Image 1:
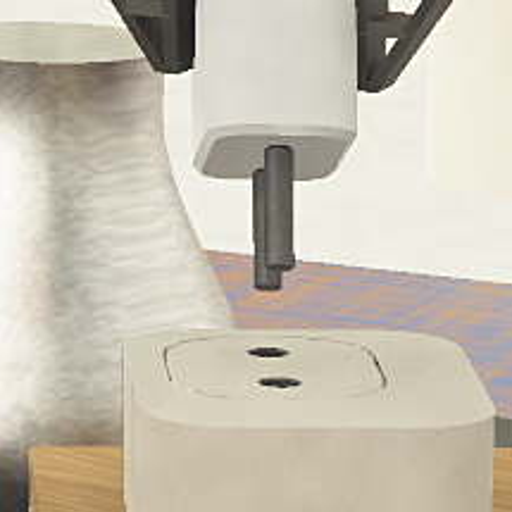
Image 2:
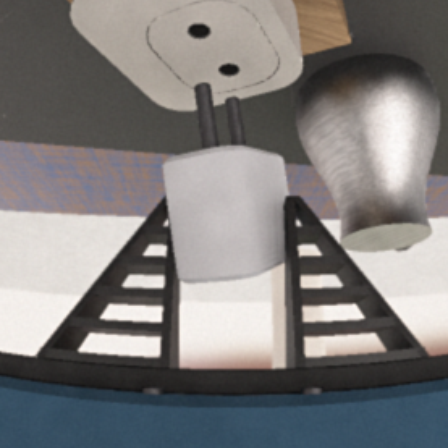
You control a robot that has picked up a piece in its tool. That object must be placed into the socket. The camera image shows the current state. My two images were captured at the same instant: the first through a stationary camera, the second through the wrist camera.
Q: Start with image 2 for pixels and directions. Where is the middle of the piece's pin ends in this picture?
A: (218, 91)
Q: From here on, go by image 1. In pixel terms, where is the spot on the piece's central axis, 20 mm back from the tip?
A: (273, 146)
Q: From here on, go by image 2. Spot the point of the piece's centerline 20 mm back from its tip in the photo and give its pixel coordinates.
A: (228, 163)
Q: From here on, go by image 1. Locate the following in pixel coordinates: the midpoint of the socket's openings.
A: (273, 367)
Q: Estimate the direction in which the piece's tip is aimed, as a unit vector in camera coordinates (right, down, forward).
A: [0.01, 1.00, -0.06]
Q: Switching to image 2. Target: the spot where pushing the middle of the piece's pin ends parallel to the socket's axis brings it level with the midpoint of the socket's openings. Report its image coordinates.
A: (218, 56)
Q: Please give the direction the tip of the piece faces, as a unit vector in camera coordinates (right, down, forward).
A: [-0.14, -0.98, 0.13]
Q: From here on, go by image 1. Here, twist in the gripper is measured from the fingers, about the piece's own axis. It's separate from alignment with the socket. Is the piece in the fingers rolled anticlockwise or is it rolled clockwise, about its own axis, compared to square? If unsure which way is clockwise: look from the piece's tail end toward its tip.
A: anticlockwise
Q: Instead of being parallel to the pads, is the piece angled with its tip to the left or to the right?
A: right
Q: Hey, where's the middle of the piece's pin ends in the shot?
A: (273, 280)
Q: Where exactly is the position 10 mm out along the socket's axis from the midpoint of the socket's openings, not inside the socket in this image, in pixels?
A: (275, 301)
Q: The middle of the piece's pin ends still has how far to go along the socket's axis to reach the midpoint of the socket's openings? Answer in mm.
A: 12.7 mm
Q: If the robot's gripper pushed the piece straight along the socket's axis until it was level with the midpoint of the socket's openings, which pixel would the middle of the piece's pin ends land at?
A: (272, 363)
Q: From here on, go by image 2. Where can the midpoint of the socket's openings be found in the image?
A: (214, 51)
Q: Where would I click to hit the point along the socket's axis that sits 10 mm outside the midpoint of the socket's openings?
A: (214, 79)
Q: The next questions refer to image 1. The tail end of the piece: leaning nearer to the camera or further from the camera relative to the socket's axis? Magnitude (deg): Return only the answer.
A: further, 21 degrees
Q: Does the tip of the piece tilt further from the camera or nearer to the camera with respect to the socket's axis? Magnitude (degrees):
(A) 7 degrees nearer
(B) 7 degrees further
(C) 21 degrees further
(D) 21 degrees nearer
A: D
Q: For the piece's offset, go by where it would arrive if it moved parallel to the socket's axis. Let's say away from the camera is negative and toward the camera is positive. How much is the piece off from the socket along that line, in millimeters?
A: -2.3 mm
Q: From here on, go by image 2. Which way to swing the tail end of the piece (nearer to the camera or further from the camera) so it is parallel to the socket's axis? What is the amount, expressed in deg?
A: nearer, 19 degrees
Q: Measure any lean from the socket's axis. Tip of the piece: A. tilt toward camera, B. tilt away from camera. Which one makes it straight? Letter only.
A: B
